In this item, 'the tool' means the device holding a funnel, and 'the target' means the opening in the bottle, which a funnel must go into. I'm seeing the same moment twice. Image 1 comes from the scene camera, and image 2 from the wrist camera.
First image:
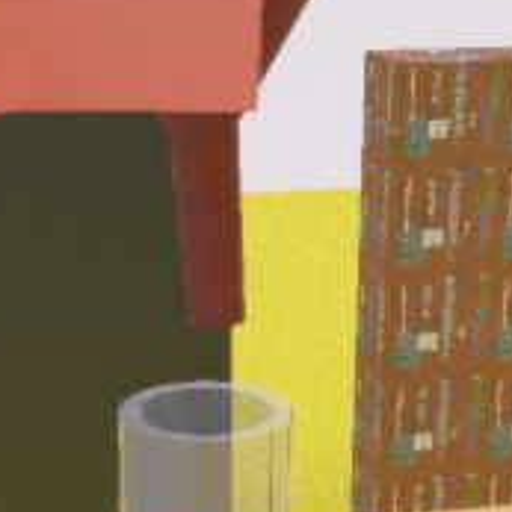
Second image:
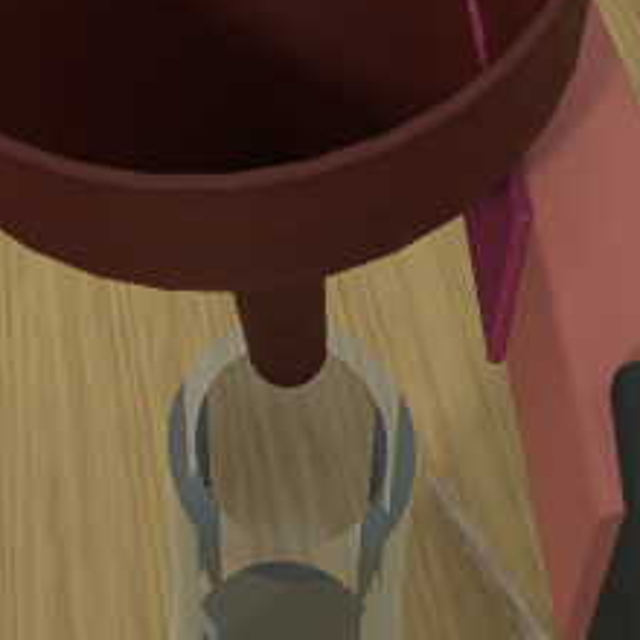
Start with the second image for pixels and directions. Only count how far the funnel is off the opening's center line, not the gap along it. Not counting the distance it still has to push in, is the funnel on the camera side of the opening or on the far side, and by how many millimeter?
On the far side, 1.7 mm.
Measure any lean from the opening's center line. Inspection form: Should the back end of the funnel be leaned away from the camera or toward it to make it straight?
The back end should be leaned 4° away from the camera.
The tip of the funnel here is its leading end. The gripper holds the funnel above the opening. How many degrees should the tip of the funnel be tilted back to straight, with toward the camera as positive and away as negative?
+4°
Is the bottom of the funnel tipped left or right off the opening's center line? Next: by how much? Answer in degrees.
5 deg right
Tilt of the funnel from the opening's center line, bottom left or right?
Right
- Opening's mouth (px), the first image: (205, 410)
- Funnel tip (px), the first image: (218, 322)
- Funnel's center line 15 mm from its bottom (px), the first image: (210, 217)
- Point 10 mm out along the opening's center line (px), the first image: (205, 344)
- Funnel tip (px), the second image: (287, 345)
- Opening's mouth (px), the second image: (290, 437)
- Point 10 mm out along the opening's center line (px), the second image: (292, 382)
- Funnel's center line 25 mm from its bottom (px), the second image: (266, 199)
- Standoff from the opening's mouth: 13.1 mm
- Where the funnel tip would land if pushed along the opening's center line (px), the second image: (286, 419)
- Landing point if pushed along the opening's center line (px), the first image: (218, 409)
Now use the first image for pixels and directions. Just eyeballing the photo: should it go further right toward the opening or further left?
It should go further left.
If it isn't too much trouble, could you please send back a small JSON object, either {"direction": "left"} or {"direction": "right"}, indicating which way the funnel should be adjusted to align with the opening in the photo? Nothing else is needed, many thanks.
{"direction": "left"}
